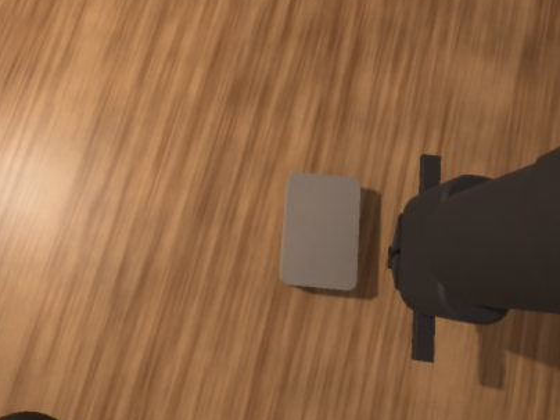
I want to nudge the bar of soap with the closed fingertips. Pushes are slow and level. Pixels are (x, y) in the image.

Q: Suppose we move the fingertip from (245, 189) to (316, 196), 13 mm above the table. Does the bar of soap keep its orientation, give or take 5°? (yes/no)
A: no
